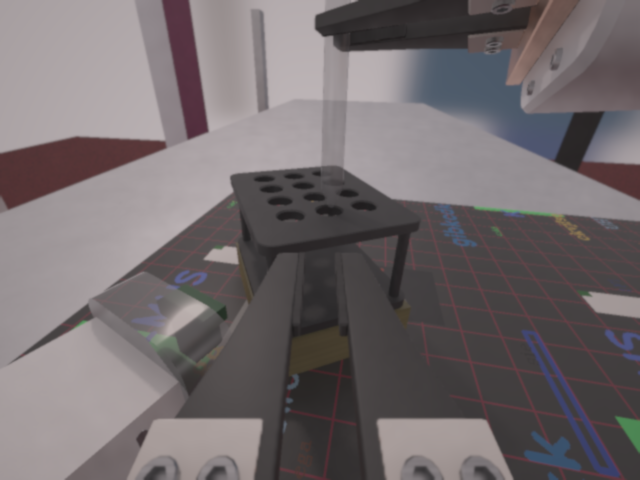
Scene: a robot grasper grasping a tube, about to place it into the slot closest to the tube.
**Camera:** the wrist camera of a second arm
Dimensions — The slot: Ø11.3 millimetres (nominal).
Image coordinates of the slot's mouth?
(329, 210)
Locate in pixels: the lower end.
(331, 206)
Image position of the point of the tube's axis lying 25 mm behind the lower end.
(333, 147)
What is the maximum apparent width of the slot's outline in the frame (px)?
26
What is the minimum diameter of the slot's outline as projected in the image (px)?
10
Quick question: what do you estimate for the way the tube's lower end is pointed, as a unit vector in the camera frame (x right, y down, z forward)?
[-0.02, 0.96, 0.27]
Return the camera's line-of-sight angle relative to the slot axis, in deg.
67
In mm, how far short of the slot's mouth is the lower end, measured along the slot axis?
0.4 mm
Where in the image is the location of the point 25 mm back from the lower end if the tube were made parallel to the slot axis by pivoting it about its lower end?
(333, 148)
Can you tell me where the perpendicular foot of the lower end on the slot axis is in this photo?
(329, 209)
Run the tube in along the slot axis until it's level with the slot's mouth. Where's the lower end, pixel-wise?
(331, 207)
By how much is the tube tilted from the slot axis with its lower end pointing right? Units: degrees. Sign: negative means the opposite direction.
+1
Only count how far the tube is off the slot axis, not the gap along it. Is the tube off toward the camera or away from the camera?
away from the camera
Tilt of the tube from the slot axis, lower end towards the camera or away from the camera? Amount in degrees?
14° towards
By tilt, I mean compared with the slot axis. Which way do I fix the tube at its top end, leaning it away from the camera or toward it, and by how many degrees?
Toward the camera, 14°
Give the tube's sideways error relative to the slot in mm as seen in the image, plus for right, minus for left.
+0.8 mm
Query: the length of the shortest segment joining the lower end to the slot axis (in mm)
2.9
